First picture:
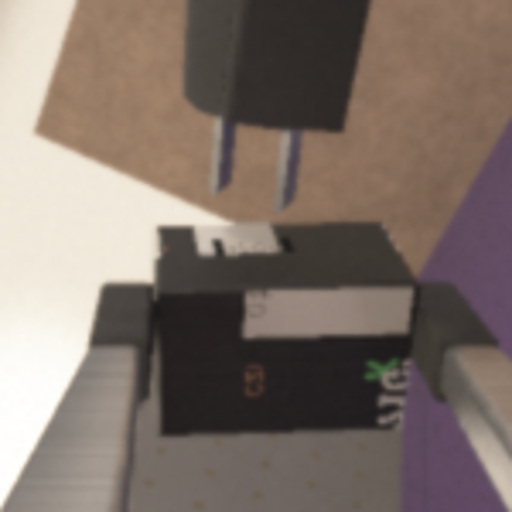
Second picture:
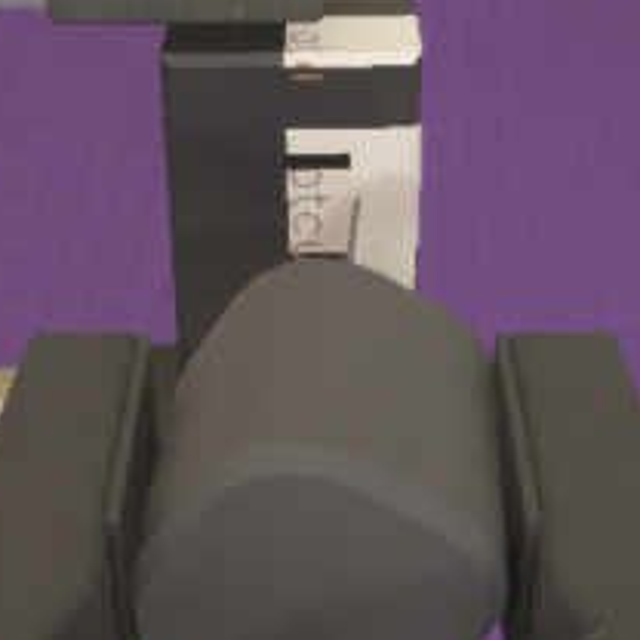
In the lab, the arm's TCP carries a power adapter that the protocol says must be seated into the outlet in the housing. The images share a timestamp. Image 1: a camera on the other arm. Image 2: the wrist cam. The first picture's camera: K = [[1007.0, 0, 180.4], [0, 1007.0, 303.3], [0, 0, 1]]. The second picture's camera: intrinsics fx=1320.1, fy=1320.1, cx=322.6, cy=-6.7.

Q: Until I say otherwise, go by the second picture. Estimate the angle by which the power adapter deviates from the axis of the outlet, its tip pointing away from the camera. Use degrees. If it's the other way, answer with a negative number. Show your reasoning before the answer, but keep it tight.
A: Tip at [350, 257]
30 mm back along its center line: [324, 483]
If it were straight, that would be at [357, 474]
The difference has a component of 9.3 px farther from the camera
At about 10.28 px/mm, that's 9.3 / 10.28 = 0.9 mm
Its back end leans asin(0.9 / 30) = 2° that way, so its tip points closer to the camera
Answer: -2
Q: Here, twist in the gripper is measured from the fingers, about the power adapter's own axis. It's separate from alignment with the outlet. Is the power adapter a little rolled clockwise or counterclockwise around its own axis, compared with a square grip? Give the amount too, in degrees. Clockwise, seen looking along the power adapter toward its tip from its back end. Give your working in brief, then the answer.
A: Across its tip, its midline runs from [322, 242] to [377, 272]
Square in the fingers, that would run from [318, 256] to [382, 259]
So it's rolled about 31° clockwise
Answer: 31° clockwise
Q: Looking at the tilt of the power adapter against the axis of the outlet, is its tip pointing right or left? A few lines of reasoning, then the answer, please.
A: Tip at [350, 257]
30 mm back along its center line: [324, 483]
If it were straight, that would be at [357, 474]
The difference has a component of 33.3 px left
At about 12.97 px/mm, that's 33.3 / 12.97 = 2.6 mm
Its back end leans asin(2.6 / 30) = 5° that way, so its tip points right
Answer: Right
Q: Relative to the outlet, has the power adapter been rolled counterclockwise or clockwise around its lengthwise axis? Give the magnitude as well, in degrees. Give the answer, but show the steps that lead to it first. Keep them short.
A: Across its tip, its midline runs from [322, 242] to [377, 272]
Matched to the outlet, that would run from [318, 256] to [382, 258]
So it's rolled about 32° clockwise
Answer: 32° clockwise
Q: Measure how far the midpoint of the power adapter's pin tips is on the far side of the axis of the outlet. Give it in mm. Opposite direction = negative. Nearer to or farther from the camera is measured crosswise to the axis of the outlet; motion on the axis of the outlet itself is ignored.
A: -0.1
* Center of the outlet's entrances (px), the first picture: [252, 245]
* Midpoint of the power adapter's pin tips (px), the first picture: [251, 198]
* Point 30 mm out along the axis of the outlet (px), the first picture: [260, 84]
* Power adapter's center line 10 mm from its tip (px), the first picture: [256, 147]
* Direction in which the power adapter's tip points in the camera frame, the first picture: [-0.05, 0.83, 0.56]
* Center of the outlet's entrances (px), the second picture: [319, 215]
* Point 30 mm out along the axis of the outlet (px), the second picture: [317, 407]
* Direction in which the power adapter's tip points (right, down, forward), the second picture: [0.09, -0.40, 0.91]
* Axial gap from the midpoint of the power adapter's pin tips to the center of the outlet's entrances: 8.1 mm
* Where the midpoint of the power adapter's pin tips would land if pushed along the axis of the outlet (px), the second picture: [348, 214]
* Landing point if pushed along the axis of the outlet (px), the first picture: [250, 238]
